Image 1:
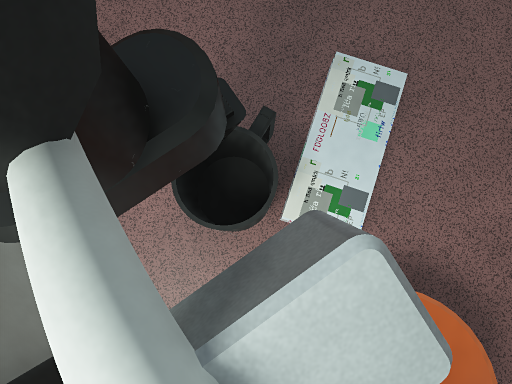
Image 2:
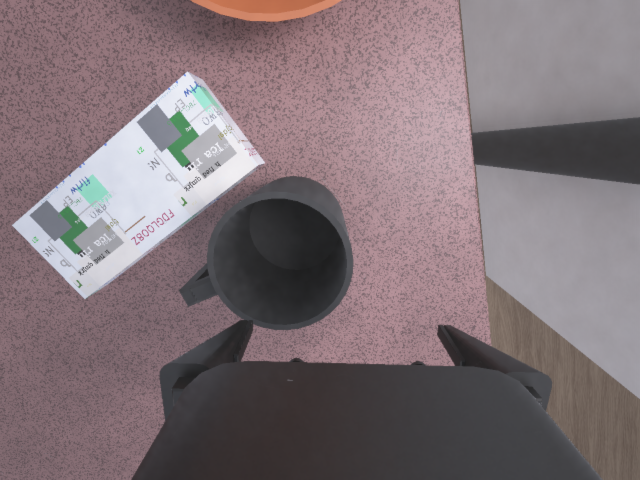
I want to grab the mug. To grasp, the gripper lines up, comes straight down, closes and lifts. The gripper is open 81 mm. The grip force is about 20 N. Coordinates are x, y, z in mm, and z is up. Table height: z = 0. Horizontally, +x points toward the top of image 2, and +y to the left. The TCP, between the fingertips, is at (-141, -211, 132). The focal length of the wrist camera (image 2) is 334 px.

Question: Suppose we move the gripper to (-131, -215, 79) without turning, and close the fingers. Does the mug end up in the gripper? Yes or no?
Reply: Yes

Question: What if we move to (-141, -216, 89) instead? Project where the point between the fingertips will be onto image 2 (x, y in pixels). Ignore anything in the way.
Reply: (350, 287)

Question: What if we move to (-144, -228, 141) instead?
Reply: (386, 344)
